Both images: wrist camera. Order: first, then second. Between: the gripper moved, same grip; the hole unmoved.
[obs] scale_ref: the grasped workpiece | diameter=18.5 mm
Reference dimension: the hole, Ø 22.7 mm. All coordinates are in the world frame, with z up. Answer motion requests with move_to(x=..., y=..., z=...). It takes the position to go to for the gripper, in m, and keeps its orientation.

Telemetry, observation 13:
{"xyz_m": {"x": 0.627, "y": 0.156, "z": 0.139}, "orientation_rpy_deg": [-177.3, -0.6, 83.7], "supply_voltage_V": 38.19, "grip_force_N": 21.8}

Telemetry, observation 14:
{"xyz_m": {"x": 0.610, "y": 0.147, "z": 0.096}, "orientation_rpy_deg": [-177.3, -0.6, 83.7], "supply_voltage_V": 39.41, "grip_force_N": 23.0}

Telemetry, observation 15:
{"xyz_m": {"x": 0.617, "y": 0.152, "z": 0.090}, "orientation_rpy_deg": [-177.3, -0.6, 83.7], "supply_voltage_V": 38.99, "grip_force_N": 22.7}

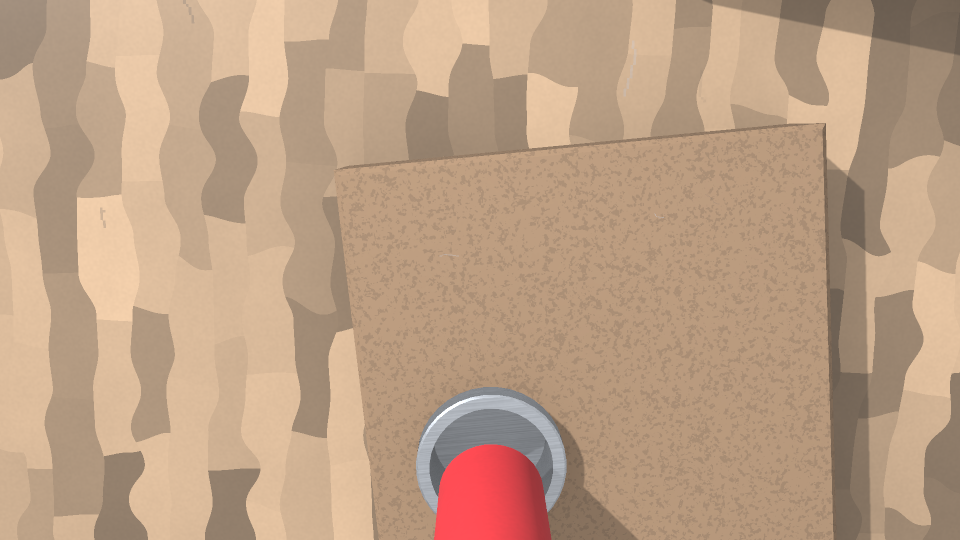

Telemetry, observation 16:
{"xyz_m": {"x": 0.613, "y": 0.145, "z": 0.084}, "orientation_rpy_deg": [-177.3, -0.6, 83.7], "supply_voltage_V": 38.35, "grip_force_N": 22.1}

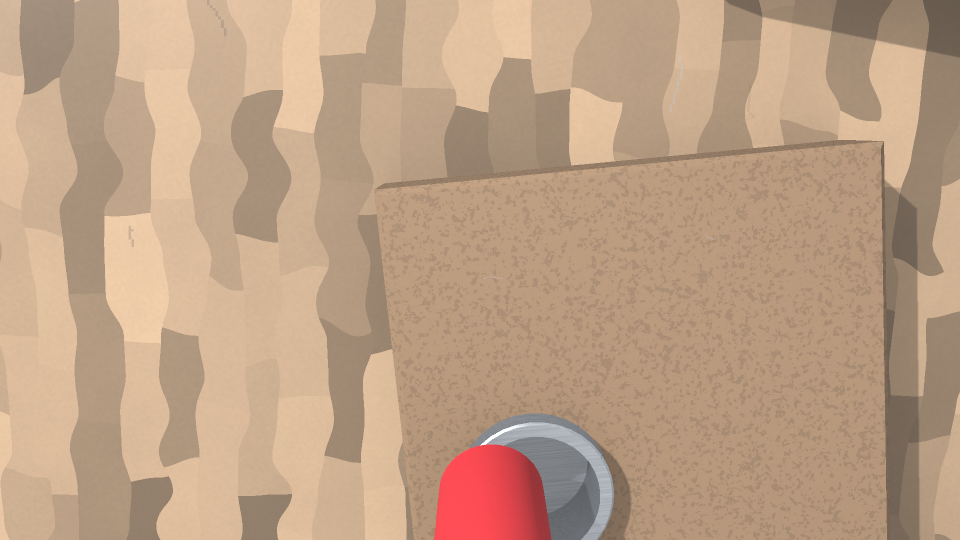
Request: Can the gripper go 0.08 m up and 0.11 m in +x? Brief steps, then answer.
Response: Now at {"x": 0.613, "y": 0.145, "z": 0.084}
Move by {"x": 0.110, "y": 0.000, "z": 0.080}
x: 0.613 + 0.110 = 0.723
y: 0.145 + 0.000 = 0.145
z: 0.084 + 0.080 = 0.164
Final answer: move_to(x=0.723, y=0.145, z=0.164)
